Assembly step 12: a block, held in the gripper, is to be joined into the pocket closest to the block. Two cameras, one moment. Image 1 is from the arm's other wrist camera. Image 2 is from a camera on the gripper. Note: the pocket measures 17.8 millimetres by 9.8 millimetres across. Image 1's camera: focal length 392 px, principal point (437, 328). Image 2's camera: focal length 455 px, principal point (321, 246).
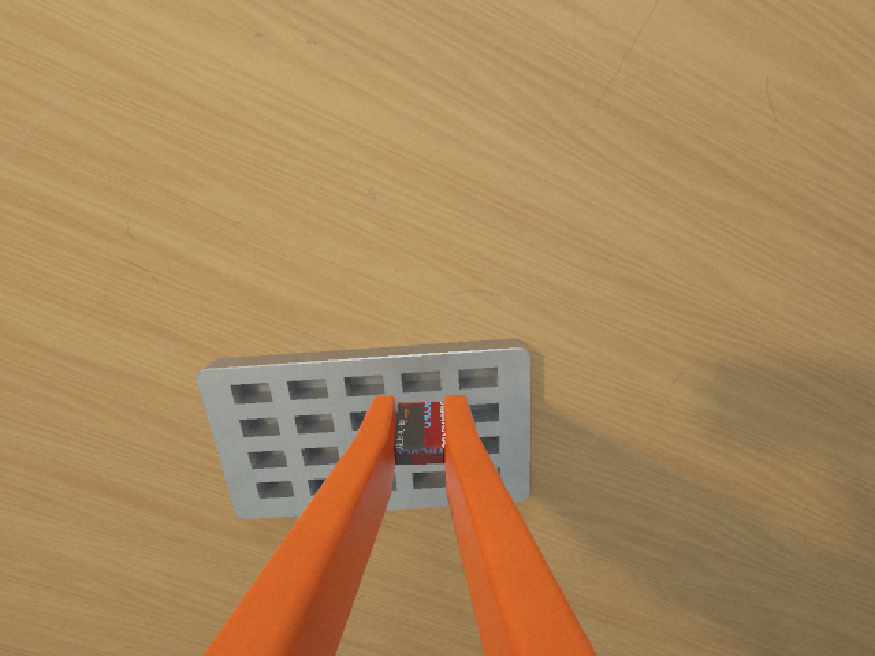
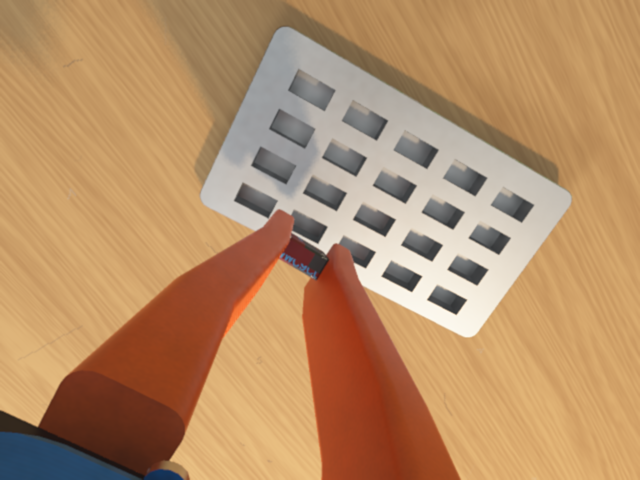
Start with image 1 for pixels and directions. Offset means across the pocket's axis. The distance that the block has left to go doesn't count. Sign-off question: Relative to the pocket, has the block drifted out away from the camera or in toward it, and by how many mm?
In toward the camera, 2.4 mm

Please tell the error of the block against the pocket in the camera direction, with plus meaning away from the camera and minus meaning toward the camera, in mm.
-2.4 mm

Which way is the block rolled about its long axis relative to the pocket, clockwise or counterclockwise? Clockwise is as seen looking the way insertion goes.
clockwise

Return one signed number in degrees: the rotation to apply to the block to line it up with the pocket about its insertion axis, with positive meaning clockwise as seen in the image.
-3.5

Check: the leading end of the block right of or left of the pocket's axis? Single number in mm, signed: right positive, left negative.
0.6

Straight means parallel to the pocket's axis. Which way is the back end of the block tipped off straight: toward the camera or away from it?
The back end is tipped away from the camera.

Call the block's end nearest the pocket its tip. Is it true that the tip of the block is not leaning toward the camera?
No
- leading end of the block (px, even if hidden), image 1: (420, 409)
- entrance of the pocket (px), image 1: (421, 382)
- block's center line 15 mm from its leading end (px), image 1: (420, 439)
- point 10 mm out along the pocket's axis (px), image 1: (420, 392)
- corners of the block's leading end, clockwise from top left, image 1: (400, 402), (440, 401), (440, 416), (401, 417)
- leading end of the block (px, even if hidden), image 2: (299, 250)
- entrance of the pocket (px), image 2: (306, 226)
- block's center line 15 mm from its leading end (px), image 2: (301, 255)
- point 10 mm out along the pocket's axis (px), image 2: (305, 233)
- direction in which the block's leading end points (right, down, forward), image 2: [-0.10, -0.13, 0.99]
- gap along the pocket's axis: 28.6 mm
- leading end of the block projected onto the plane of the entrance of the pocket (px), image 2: (302, 230)
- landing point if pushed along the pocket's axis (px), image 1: (422, 377)
